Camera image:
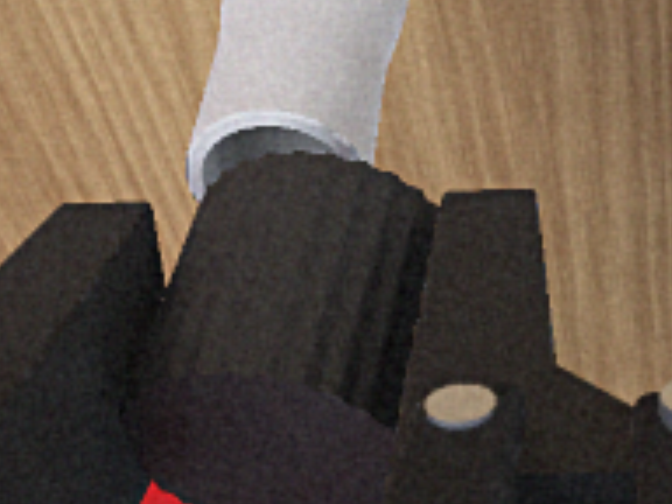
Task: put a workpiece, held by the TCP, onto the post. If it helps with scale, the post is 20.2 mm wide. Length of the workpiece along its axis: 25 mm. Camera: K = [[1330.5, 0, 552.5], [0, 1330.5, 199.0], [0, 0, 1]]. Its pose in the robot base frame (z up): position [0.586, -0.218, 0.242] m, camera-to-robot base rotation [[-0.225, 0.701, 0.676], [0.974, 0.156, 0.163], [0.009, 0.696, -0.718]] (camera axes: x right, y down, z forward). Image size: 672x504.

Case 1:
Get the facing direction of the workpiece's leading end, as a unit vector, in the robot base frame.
[-0.09, 0.10, -0.99]
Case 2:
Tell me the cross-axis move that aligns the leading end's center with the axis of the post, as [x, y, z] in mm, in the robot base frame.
[5.3, -6.8, 0.0]
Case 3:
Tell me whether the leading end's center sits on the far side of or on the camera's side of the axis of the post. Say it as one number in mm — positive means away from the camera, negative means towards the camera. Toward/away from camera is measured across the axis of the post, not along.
-5
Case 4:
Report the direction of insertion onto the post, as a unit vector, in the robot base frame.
[0.00, 0.00, -1.00]
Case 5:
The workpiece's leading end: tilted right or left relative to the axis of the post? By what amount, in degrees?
6° right
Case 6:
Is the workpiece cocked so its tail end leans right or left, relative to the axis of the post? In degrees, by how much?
6° left
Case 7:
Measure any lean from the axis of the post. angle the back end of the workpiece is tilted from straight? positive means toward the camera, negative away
-5°
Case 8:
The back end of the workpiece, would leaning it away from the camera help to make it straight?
No
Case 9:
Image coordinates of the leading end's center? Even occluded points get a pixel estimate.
x=331, y=244
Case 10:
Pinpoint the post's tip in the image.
x=277, y=182
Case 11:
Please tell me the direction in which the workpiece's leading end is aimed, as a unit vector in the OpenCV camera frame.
[0.11, -0.74, 0.67]
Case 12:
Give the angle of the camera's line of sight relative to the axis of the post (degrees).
44
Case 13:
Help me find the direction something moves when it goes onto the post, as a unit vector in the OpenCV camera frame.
[-0.01, -0.70, 0.72]
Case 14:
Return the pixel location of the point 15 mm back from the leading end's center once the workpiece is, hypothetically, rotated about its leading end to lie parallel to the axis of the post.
x=313, y=361
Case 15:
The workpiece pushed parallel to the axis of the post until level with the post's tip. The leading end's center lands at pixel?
x=345, y=157
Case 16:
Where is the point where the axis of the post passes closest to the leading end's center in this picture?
x=259, y=270
